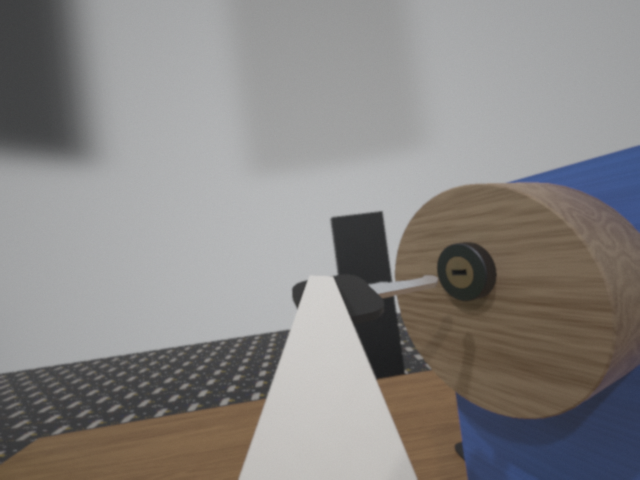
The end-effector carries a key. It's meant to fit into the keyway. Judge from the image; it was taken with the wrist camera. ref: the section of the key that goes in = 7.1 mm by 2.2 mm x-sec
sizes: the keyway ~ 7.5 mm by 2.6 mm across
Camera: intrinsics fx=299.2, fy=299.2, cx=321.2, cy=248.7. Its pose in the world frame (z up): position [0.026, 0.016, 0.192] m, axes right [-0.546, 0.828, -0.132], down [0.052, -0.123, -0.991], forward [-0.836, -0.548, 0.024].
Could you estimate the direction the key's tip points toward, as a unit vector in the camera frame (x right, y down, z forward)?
[0.94, -0.13, 0.31]
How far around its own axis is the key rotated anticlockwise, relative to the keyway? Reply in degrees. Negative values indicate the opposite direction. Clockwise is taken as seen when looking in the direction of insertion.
-24
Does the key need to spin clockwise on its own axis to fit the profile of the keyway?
no
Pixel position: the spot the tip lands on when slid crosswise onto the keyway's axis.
[431, 278]
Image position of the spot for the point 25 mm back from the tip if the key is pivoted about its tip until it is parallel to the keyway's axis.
[383, 290]
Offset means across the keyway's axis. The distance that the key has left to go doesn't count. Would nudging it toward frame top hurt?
No
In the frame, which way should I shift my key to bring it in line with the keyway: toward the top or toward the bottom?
top
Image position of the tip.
[435, 279]
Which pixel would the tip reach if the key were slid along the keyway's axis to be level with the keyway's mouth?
[463, 273]
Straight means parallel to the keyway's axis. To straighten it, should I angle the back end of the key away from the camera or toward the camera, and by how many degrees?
Toward the camera, 8 degrees
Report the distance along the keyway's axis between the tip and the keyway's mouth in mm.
16 mm
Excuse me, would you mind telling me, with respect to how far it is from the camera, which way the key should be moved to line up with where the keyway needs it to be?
Farther from the camera
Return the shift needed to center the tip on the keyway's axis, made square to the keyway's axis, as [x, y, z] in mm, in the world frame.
[-1.1, -1.9, 0.5]
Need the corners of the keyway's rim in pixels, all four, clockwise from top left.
[451, 269], [466, 269], [467, 275], [452, 275]
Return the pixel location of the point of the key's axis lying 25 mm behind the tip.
[378, 290]
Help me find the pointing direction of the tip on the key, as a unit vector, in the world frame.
[-0.78, 0.63, 0.01]
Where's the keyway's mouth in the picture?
[459, 272]
